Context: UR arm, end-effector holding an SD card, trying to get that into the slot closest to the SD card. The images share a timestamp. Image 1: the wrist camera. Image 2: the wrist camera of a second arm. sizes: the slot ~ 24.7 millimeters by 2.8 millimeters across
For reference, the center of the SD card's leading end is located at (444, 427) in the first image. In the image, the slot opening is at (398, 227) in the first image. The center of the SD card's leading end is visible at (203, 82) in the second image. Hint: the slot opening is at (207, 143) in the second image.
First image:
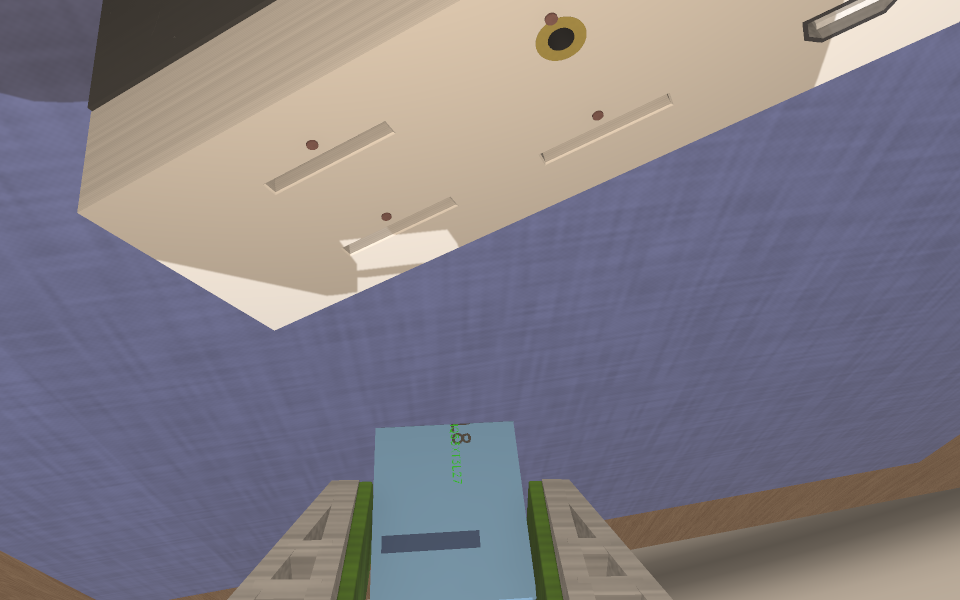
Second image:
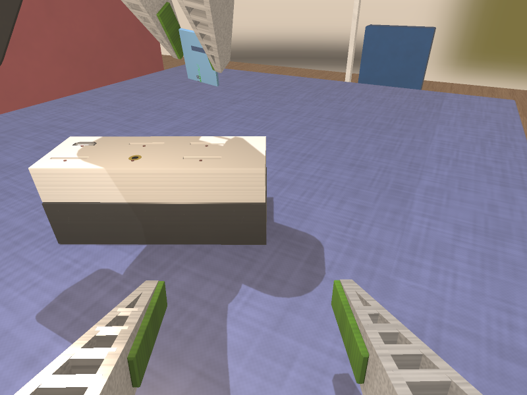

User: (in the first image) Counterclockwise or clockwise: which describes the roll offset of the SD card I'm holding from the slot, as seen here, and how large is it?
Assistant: Clockwise, 29°.
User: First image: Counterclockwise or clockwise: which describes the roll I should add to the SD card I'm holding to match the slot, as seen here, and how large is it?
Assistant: Counterclockwise, 29°.
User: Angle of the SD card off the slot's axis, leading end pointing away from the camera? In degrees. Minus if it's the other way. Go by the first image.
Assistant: 14
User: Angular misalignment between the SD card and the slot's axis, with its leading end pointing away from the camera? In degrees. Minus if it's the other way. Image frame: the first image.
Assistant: 14
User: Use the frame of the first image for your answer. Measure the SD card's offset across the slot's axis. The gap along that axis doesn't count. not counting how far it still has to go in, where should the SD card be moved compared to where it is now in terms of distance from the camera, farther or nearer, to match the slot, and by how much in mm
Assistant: nearer, 5.7 mm
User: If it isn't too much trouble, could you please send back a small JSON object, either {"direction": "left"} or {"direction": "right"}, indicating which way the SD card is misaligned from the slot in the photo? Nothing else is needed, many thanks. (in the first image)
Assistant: {"direction": "right"}
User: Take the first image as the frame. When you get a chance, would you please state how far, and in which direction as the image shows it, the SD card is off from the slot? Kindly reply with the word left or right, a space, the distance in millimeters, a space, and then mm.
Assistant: right 2.3 mm
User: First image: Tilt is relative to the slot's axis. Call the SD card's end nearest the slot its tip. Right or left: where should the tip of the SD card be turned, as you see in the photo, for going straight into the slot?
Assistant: left
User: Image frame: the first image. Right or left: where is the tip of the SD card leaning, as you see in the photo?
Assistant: right
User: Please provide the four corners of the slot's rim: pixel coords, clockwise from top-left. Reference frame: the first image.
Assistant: (342, 248), (449, 198), (456, 205), (350, 255)
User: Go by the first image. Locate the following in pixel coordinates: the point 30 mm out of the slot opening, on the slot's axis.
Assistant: (419, 359)
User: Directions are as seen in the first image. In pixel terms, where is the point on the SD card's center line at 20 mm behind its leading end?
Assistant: (450, 531)
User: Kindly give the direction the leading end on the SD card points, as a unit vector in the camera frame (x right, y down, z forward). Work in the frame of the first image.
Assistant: [-0.08, -0.68, 0.72]
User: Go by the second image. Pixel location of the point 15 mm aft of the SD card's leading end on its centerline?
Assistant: (200, 59)
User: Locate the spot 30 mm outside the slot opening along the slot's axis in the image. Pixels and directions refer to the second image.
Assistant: (203, 101)
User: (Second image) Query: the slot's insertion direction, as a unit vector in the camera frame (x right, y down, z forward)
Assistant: [0.01, 0.85, 0.53]
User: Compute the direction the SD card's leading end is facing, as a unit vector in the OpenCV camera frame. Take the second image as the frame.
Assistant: [0.02, 0.68, 0.73]
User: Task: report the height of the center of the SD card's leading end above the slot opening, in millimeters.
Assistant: 41.2
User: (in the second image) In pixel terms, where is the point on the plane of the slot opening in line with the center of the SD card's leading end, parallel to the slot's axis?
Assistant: (209, 140)
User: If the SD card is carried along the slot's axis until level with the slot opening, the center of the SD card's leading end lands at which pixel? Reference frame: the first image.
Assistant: (412, 243)
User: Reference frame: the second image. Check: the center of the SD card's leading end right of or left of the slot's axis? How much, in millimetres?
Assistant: 1.4 mm right
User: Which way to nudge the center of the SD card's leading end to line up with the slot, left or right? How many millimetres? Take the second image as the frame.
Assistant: 1.4 mm left
